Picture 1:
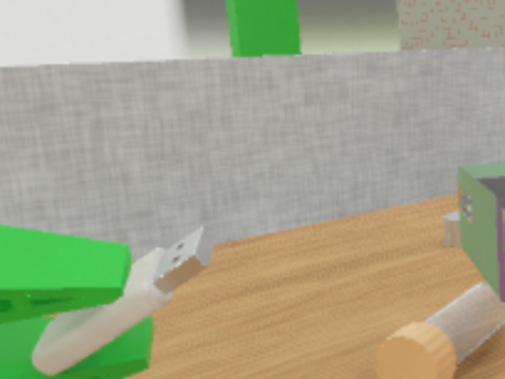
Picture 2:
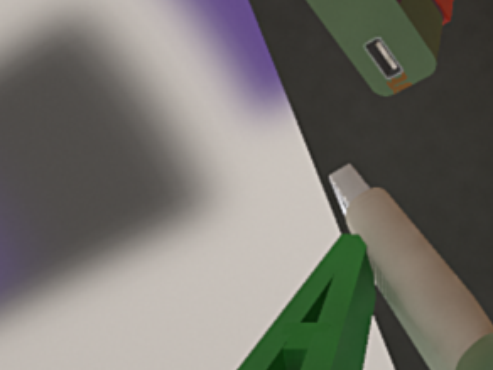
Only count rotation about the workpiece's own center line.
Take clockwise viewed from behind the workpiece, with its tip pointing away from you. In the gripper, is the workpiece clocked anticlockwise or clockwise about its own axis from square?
Anticlockwise
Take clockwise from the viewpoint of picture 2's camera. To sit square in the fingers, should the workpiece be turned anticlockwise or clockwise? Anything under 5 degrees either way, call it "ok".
Clockwise
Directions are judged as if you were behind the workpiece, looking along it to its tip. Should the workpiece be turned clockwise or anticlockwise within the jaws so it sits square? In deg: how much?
14 degrees clockwise
